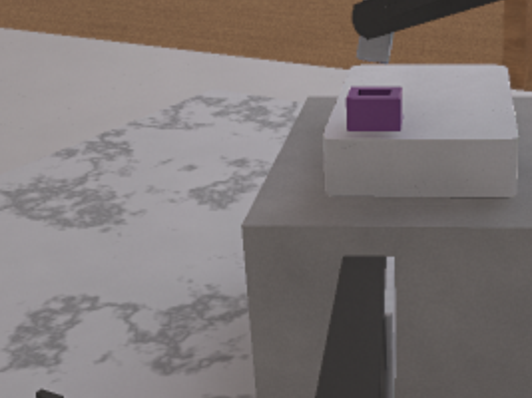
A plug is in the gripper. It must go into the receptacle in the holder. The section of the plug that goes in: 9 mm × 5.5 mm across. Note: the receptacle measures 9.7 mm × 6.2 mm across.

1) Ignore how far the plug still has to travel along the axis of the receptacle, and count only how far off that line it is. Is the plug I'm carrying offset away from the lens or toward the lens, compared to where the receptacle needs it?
It's offset toward the lens.

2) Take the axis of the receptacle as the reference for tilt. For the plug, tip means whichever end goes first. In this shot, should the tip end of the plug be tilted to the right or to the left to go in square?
It should be tilted to the right.

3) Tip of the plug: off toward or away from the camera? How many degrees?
Toward, 19.8°
